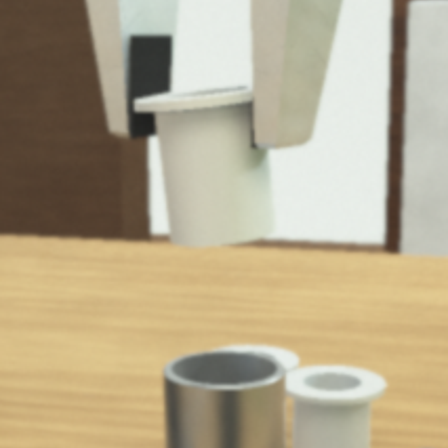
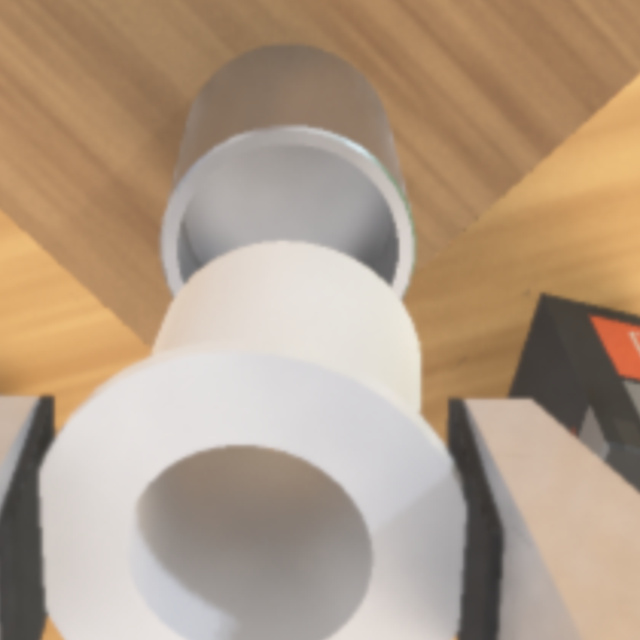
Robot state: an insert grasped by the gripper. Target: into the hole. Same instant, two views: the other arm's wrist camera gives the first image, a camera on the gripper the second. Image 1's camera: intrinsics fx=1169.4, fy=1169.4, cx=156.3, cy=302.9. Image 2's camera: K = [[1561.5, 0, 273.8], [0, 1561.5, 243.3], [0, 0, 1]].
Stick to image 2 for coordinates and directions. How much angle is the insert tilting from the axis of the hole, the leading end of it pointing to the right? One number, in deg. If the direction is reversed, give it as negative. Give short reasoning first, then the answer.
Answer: Leading end at [288, 364]
30 mm back along its center line: [252, 537]
If it were straight, that would be at [289, 523]
The difference has a component of 37.0 px to the left
At about 13.37 px/mm, that's 37.0 / 13.37 = 2.8 mm
Its back end leans asin(2.8 / 30) = 5° that way, so its leading end points to the right
=> +5

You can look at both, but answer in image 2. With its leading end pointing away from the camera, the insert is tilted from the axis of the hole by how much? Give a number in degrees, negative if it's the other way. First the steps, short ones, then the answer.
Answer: If it were straight, the insert would be seen about 23° from end-on
It's seen about 26° from end-on
Its back end leans 26 - 23 = 3° further from the camera, so its leading end points nearer to the camera
=> -3
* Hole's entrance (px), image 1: [224, 367]
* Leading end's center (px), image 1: [223, 234]
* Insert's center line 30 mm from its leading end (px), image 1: [208, 102]
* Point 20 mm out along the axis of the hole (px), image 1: [223, 285]
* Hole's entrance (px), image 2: [288, 251]
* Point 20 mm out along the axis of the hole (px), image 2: [288, 316]
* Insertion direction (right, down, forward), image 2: [0.01, -0.32, 0.95]
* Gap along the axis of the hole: 31.9 mm
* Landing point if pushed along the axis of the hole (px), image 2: [288, 251]
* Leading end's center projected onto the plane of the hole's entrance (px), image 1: [224, 368]
